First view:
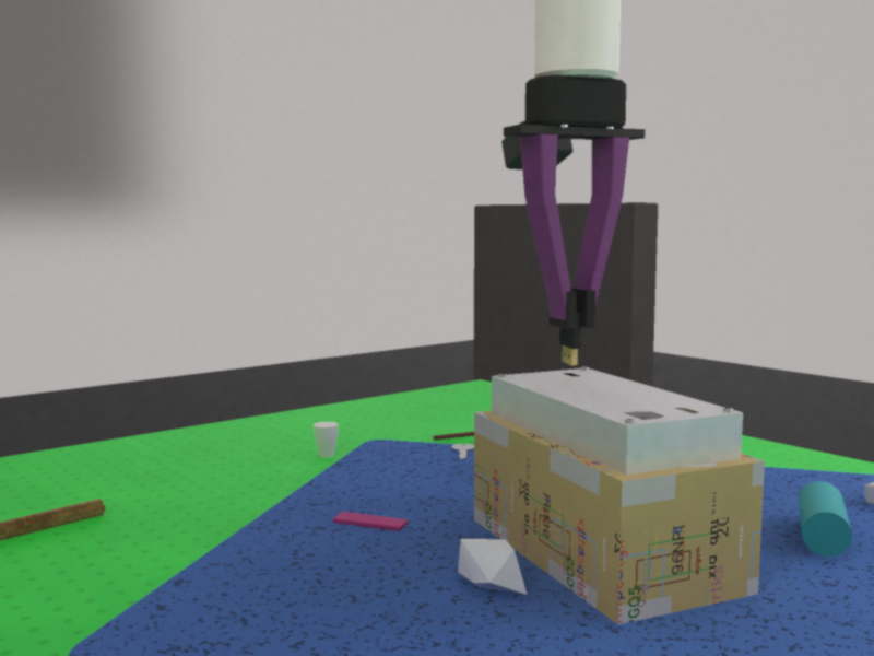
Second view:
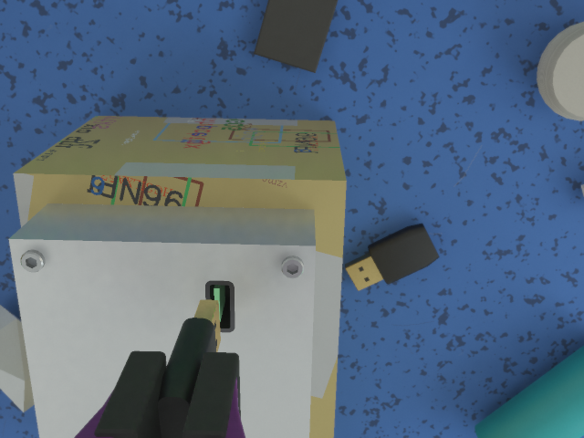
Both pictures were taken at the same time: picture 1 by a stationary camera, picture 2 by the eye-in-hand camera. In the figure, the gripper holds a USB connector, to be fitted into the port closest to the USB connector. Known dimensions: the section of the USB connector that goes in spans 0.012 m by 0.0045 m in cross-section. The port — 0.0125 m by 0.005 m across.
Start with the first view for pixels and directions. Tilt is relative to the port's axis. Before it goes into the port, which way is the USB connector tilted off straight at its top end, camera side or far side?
Camera side
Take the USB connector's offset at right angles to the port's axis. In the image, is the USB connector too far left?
Yes
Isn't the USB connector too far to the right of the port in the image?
No
